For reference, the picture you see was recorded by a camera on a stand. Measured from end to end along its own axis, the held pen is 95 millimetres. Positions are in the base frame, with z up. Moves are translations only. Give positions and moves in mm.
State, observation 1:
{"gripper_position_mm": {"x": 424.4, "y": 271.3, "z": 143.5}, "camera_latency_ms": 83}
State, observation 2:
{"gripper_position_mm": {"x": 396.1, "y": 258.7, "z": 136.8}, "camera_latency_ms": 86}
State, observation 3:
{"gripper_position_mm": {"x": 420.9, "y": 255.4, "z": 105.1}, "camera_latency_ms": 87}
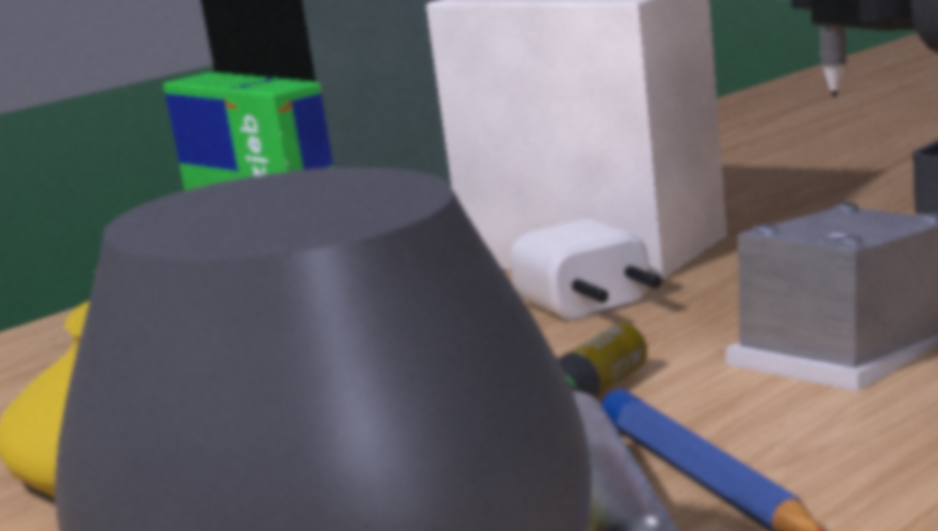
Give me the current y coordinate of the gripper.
255.4 mm
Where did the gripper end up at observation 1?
{"x": 424.4, "y": 271.3, "z": 143.5}
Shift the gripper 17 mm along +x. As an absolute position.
{"x": 437.9, "y": 255.4, "z": 105.1}
